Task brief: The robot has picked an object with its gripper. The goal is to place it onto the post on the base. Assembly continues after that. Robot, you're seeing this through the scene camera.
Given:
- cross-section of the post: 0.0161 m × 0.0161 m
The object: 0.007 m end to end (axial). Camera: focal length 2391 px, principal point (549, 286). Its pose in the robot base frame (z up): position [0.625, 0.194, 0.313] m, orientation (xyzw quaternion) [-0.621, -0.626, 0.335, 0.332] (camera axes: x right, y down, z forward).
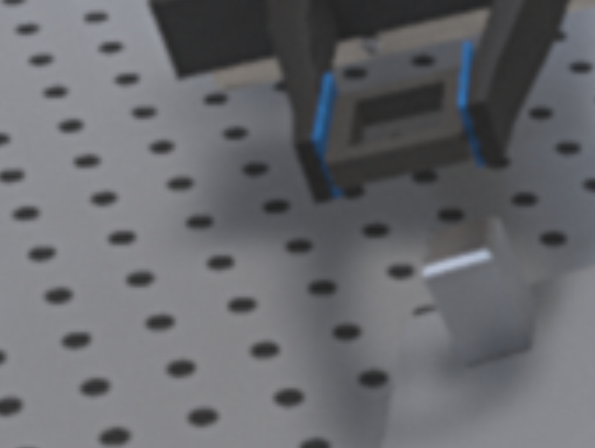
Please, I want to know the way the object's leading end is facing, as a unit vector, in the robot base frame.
[0.01, 0.25, -0.97]

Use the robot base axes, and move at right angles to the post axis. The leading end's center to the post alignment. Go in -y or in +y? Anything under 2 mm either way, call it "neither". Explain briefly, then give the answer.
Move right ≈ 1.2 mm, along [-0.26, 0.91, 0.33]
Move away from the camera ≈ 3.2 mm, along [-0.97, -0.24, -0.10]
y: 1.2 × 0.91 + 3.2 × -0.24 = 0.3 mm
=> neither

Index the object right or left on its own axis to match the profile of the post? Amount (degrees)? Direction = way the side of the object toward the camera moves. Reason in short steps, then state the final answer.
Across its leading end, its midline runs from (339, 155) to (473, 126)
Matched to the post, that would run from (340, 154) to (473, 127)
So it's rolled about 2° right
=> left, 2 degrees

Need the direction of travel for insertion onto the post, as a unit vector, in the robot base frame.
[0.02, 0.34, -0.94]

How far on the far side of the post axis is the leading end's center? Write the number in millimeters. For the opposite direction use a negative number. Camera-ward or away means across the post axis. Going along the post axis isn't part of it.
-3.2

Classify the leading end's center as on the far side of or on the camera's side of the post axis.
camera's side

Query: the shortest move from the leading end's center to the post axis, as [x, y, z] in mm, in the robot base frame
[-3.4, 0.3, 0.0]

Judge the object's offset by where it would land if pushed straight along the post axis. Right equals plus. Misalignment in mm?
-1.2 mm

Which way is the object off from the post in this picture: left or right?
left

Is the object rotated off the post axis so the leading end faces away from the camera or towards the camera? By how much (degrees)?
away, 2 degrees

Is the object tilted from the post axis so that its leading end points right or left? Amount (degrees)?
left, 5 degrees

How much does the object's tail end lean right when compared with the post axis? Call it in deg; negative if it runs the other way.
5
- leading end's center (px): (406, 141)
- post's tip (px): (458, 241)
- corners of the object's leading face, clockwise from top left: (345, 121), (476, 92), (471, 161), (333, 192)
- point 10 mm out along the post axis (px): (441, 203)
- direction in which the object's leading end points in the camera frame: [0.25, 0.81, 0.53]
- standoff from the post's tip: 28.5 mm
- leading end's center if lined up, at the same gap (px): (408, 132)
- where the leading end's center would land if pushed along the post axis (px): (456, 250)
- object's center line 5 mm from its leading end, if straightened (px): (397, 121)
